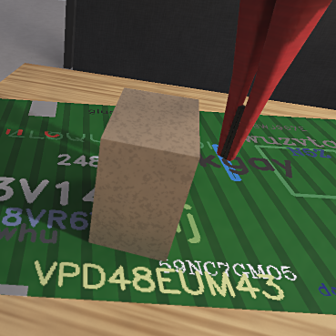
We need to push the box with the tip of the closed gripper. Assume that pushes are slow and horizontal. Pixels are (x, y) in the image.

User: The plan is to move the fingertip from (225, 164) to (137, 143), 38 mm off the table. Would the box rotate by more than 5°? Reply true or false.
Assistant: true

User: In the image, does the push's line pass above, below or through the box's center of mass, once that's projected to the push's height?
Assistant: Above it

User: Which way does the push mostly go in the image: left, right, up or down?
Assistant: left
